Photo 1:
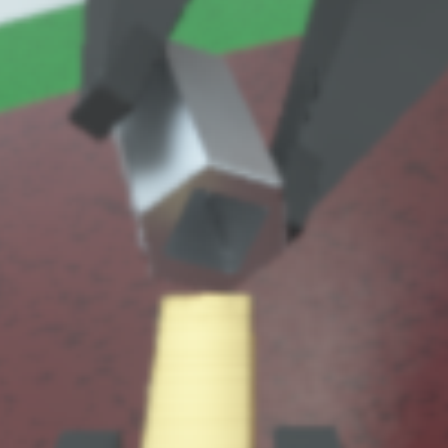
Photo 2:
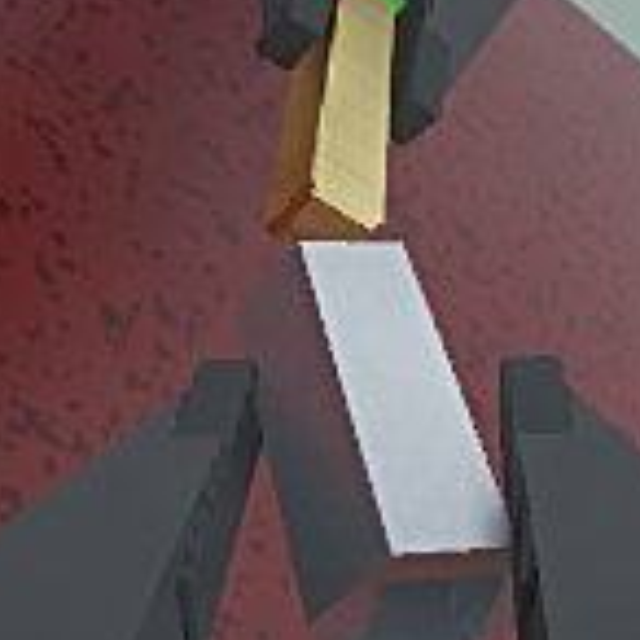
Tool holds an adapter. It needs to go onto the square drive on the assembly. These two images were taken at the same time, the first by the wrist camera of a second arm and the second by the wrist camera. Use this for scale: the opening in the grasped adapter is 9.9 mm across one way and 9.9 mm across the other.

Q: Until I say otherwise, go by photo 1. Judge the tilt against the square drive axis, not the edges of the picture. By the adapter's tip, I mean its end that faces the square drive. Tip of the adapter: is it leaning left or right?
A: Right.
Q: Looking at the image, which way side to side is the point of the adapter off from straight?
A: Right
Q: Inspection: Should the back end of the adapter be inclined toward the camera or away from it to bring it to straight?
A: The back end should be inclined 8° away from the camera.
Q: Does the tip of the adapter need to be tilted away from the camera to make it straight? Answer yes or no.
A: no
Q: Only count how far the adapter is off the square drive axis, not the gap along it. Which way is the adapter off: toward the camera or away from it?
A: Toward the camera, 4 mm.
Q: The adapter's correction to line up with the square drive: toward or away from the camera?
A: Away
